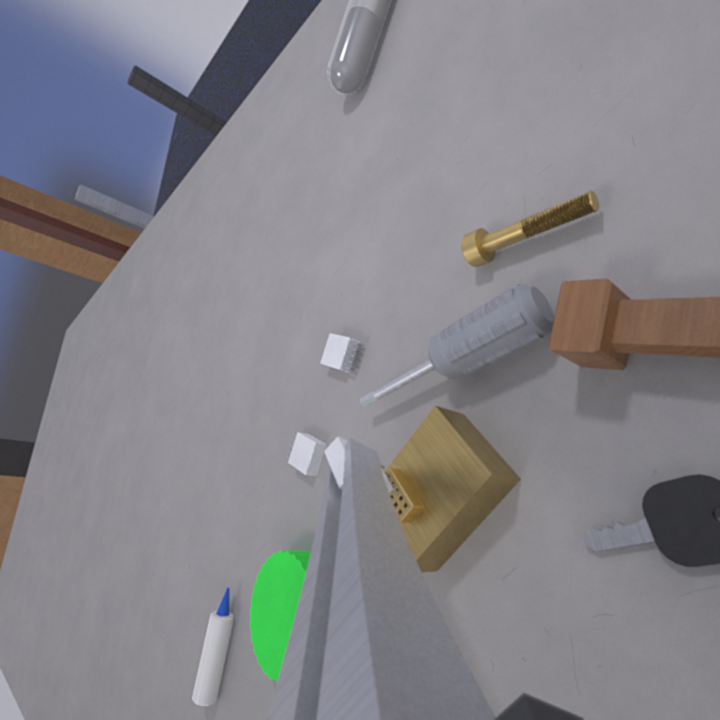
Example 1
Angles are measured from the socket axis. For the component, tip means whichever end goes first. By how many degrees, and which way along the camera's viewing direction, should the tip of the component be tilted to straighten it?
2° toward the camera

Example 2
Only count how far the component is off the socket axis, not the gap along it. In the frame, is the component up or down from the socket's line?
It's up from the line in the frame.

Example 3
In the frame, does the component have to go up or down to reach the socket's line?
It has to go down in the frame.

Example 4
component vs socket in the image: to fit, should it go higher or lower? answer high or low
low

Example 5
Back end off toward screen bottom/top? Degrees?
Toward screen top, 12°

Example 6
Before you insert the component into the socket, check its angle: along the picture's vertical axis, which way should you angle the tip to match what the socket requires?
Up

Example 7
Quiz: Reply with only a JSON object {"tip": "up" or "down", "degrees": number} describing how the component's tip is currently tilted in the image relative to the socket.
{"tip": "down", "degrees": 12}
